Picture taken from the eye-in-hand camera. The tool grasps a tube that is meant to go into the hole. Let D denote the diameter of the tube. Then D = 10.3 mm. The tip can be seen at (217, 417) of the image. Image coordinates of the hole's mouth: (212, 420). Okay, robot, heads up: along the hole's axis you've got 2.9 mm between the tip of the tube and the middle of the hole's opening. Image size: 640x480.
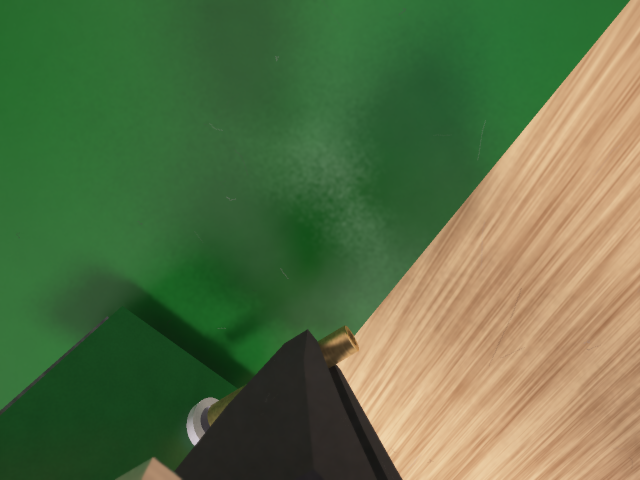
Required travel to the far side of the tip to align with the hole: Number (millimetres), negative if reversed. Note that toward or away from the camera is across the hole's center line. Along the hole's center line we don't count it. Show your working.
Tip at (217, 417), hole at (212, 420)
Gap along the axis ≈ 2.9 mm
Pushed straight in, it lands at (212, 420)
Its miss has a component of 0.3 px to the near side
Scale that way ≈ 2.18 px/mm
Offset = 0.3 / 2.18 = 0.1 mm
So: +0.1
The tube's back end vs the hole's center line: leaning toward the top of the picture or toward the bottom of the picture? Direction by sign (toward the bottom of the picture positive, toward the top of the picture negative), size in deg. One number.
+5
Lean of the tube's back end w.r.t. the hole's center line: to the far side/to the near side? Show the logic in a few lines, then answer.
If it were straight, the tube would be seen about 45° from end-on
It's seen about 50° from end-on
Its back end leans 50 - 45 = 5° to the far side, so its tip points to the near side
So: far side
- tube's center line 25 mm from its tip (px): (267, 387)
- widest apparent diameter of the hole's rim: 30 px
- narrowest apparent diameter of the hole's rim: 22 px
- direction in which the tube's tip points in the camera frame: [-0.83, 0.54, 0.11]
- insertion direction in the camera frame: [-0.76, 0.62, 0.18]
